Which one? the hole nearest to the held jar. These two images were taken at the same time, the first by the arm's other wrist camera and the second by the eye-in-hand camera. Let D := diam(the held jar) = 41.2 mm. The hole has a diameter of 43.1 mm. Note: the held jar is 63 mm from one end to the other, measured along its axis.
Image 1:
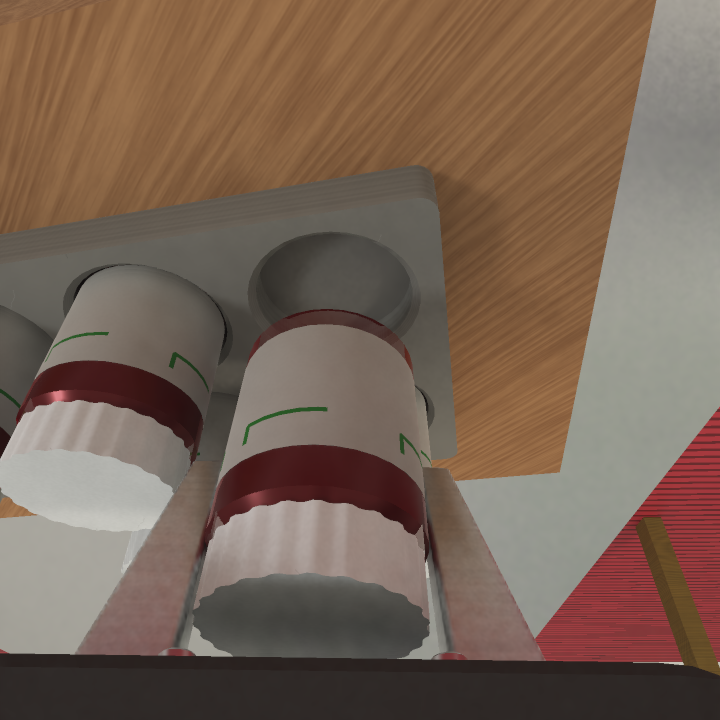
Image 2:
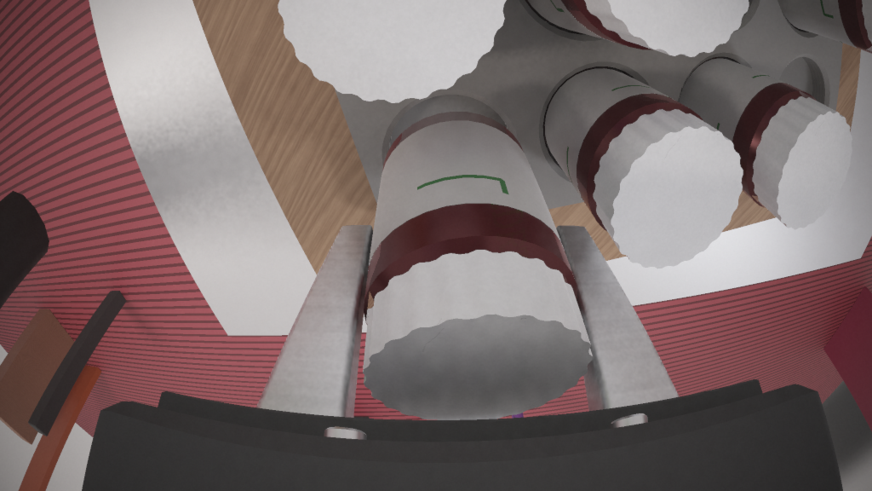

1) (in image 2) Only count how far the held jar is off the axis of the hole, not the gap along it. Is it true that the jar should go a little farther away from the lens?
Yes
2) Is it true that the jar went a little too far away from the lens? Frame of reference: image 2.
No
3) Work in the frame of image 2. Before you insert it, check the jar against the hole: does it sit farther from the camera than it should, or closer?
Closer
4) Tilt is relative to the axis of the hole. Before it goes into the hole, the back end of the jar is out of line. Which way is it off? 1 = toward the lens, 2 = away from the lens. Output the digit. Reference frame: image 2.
2
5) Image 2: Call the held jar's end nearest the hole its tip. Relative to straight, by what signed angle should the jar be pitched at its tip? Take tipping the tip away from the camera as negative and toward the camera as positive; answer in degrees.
-7°
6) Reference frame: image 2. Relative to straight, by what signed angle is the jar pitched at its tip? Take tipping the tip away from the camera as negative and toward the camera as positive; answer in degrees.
+7°
